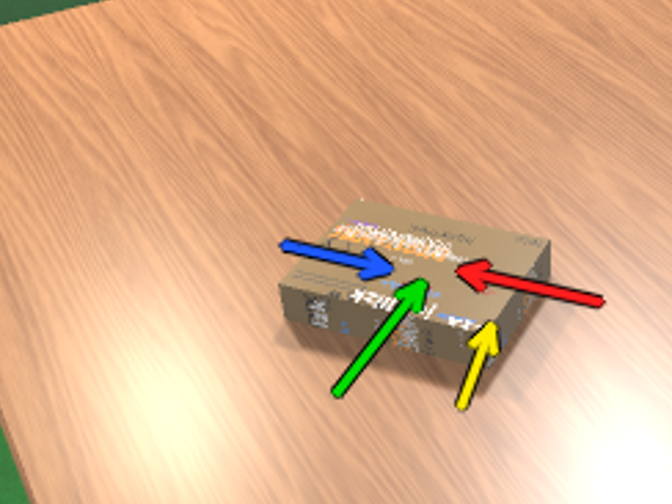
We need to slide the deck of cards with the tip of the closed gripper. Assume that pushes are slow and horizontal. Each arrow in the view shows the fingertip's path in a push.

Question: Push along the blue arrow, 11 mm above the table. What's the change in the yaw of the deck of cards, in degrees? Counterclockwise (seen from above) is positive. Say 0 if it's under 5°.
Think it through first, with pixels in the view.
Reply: The push goes from [285, 245] to [387, 268].
In the view, it goes mostly right.
The center of mass is at [418, 278].
The push's line passes through the center of mass.
Pushing right, through the center of mass, slides it with almost no turn.
Answer: 0
